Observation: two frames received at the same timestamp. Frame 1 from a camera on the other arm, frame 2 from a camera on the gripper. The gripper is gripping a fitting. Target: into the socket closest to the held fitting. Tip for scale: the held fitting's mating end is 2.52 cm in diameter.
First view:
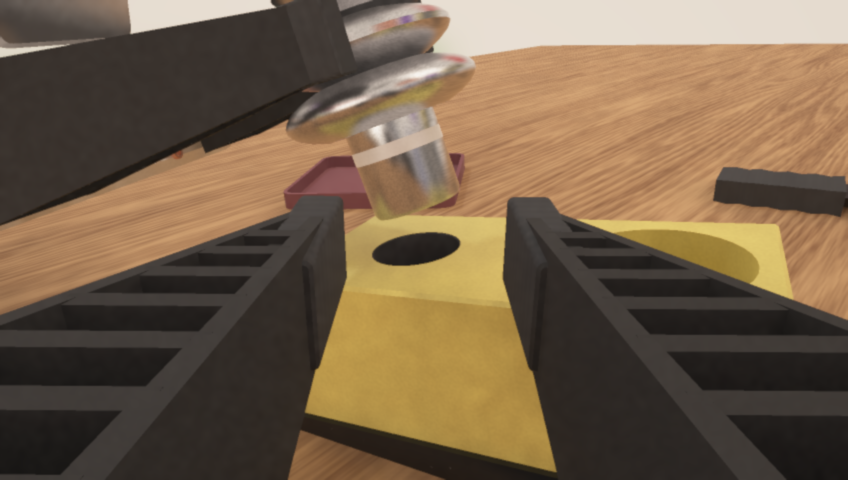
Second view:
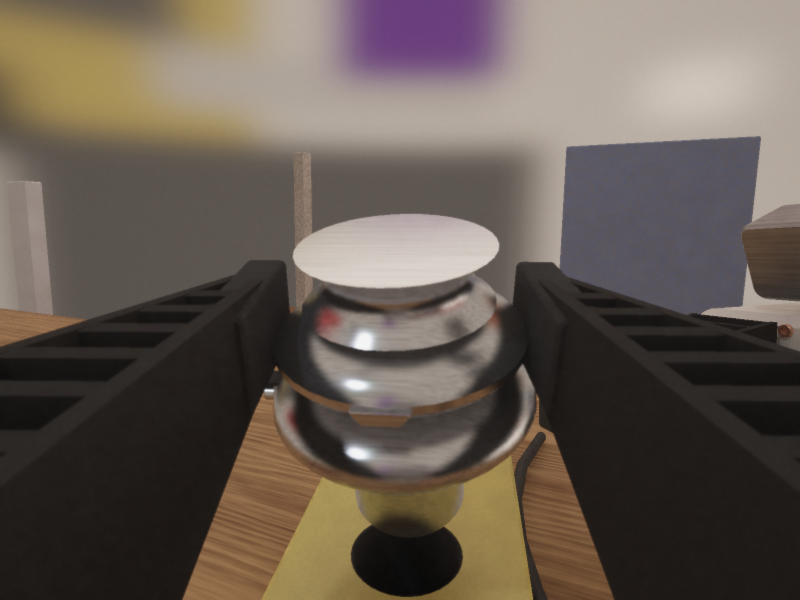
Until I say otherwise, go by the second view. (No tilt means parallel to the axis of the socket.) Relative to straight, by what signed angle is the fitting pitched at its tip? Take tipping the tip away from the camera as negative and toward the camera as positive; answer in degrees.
-14°

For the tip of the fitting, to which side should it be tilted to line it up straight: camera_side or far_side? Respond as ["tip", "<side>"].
["tip", "camera_side"]

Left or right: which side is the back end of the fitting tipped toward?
Left

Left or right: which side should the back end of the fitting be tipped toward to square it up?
Right

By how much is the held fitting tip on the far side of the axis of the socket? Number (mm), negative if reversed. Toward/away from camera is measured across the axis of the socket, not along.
3.1

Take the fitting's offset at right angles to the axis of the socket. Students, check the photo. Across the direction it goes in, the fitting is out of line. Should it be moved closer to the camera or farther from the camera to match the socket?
Closer
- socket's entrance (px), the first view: (416, 247)
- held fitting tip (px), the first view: (418, 204)
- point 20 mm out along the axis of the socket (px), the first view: (406, 181)
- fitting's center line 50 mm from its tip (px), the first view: (354, 26)
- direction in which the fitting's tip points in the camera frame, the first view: [0.33, 0.92, 0.20]
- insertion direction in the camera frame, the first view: [0.14, 0.93, 0.34]
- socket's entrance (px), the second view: (406, 552)
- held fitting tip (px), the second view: (409, 493)
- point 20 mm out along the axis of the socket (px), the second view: (406, 476)
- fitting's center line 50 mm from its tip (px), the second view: (399, 303)
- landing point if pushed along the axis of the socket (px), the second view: (409, 542)
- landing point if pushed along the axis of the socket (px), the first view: (425, 248)
